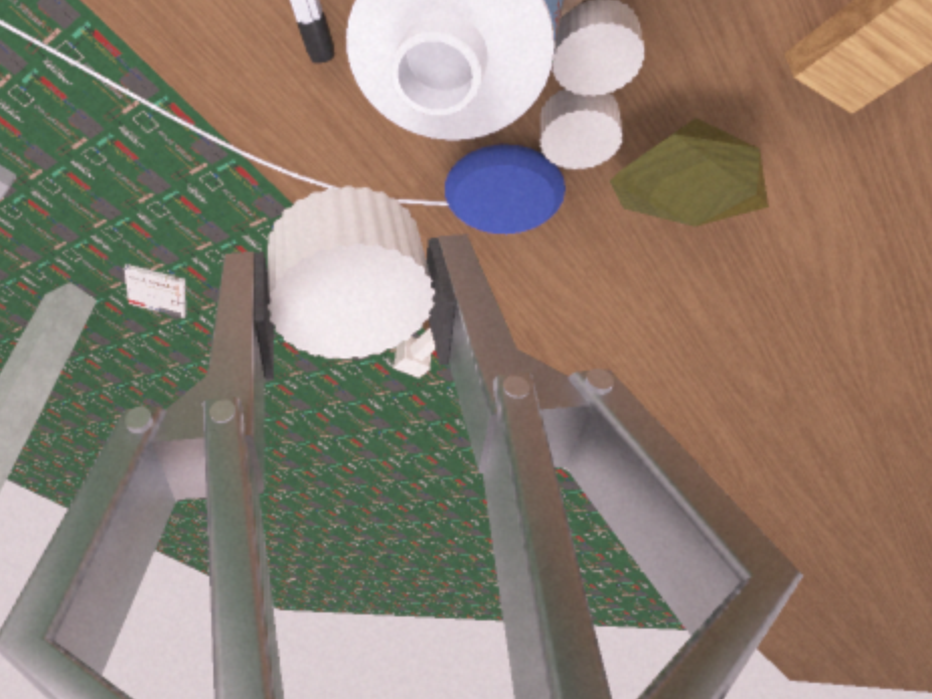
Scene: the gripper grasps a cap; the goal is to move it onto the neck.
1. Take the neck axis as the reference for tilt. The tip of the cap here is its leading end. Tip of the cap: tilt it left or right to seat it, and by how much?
Right by 21°
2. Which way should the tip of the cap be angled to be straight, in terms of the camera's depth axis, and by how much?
Toward the camera, 8°
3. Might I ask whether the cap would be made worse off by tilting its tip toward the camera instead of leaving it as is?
No
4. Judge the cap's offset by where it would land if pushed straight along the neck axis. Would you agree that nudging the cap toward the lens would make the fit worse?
No
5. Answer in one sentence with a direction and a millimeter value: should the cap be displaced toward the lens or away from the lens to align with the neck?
It should be displaced 2 mm toward the lens.
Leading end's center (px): (343, 247)
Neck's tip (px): (434, 76)
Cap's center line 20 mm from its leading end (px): (351, 305)
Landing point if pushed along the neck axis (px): (421, 77)
